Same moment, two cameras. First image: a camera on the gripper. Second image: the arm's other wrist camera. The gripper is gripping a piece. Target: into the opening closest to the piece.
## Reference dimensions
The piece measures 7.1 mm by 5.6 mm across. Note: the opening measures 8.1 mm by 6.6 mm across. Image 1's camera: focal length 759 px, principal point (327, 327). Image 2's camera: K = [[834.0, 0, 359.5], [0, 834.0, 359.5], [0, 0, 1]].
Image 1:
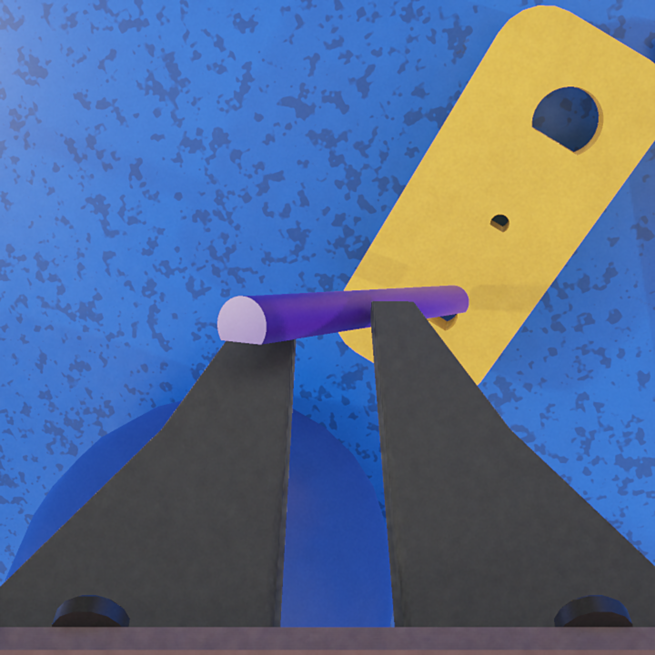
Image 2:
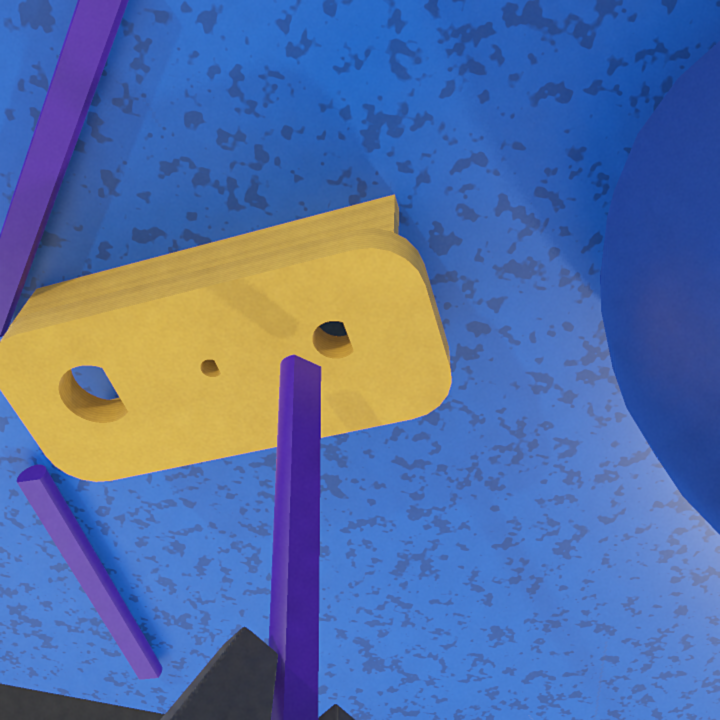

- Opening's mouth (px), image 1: (439, 314)
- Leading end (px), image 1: (452, 301)
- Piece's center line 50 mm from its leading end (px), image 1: (348, 313)
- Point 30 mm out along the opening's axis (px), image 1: (428, 360)
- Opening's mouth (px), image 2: (335, 339)
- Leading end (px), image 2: (300, 365)
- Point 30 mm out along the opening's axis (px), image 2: (320, 453)
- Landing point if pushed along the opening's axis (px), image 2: (304, 345)
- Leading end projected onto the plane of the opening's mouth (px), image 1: (454, 294)

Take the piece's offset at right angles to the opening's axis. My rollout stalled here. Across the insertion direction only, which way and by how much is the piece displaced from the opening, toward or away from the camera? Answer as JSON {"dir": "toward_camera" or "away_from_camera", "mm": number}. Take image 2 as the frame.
{"dir": "away_from_camera", "mm": 2}

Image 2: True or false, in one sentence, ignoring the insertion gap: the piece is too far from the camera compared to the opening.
True, it is too far from the camera.

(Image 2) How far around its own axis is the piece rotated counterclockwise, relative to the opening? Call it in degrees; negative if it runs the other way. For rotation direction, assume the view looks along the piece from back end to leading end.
+32

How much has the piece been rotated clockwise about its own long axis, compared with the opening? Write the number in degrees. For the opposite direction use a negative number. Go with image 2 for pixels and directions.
-32

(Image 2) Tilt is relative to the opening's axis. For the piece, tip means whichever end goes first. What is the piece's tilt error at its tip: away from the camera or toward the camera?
The tip is off by 20° toward the camera.

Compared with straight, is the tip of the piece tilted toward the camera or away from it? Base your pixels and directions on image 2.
The tip is tilted 20° toward the camera.

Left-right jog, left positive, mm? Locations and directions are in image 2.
-5 mm

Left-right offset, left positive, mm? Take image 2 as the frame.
5 mm

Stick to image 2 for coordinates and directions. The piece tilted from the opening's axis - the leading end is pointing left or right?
Left

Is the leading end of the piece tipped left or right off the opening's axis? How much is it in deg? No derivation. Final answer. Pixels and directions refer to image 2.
Left, 7 deg

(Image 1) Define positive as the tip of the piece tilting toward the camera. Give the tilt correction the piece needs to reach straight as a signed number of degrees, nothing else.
10

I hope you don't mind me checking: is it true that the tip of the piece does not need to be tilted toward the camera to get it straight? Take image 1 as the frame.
No
